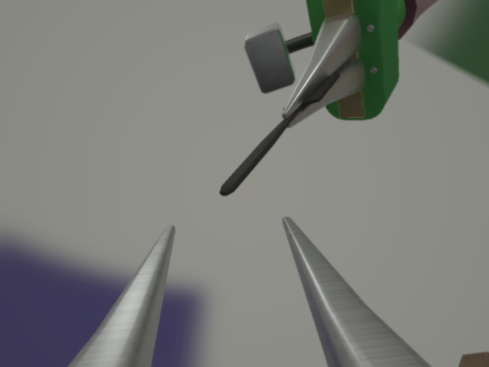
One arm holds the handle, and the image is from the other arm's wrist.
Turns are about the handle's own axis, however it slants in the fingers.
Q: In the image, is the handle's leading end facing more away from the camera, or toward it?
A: Toward
